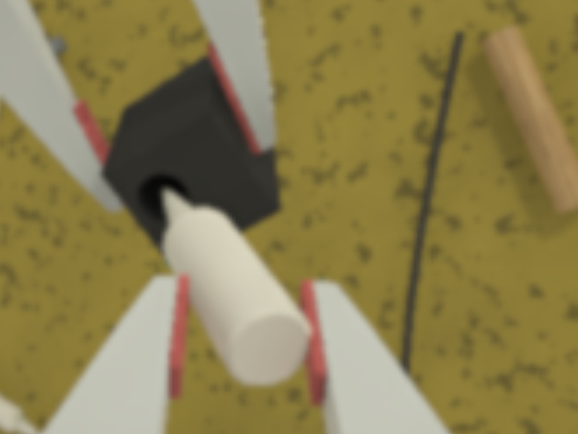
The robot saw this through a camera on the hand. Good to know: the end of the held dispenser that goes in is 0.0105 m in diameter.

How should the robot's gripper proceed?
Swing the held dispenser's rear end 17 deg left and 6 deg farther from the camera, pivoting on its tip. Move the held dispenser 0.002 m farther from the camera. Then guide it straight in.
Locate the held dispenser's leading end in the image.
(166, 193)
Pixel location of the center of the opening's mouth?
(162, 197)
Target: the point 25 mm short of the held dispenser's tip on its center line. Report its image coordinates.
(192, 232)
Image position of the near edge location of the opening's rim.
(166, 174)
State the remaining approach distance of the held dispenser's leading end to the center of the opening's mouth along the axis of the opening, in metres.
0.000 m
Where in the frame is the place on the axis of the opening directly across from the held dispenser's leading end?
(162, 198)
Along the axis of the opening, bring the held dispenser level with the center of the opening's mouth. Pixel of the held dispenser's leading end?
(166, 192)
